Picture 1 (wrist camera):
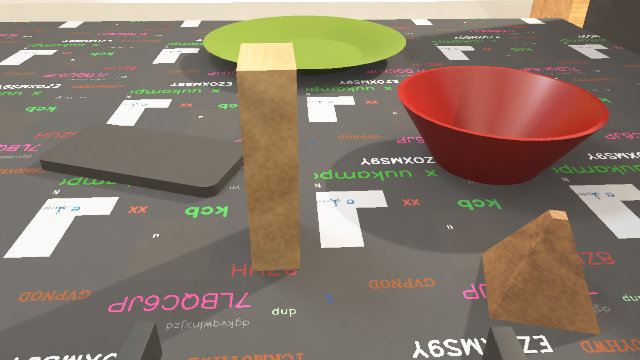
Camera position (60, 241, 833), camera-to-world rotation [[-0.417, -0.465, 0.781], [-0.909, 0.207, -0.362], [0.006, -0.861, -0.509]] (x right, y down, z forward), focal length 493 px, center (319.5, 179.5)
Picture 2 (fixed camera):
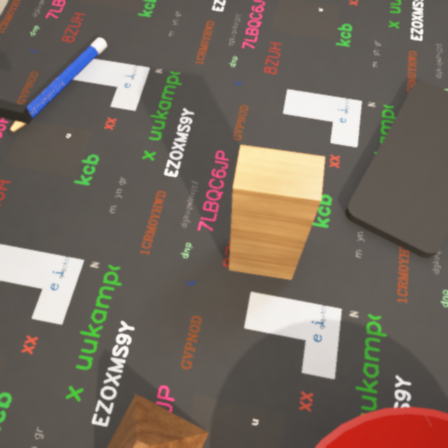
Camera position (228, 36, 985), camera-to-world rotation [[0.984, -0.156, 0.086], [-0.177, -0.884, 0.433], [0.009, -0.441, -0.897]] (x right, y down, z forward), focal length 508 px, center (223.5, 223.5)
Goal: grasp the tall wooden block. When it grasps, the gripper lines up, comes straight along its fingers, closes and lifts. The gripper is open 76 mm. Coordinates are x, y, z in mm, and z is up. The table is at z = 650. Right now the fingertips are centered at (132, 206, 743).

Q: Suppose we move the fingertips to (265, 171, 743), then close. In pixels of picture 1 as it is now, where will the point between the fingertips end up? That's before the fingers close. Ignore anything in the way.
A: (270, 111)

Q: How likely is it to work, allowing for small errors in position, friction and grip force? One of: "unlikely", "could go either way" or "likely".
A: could go either way
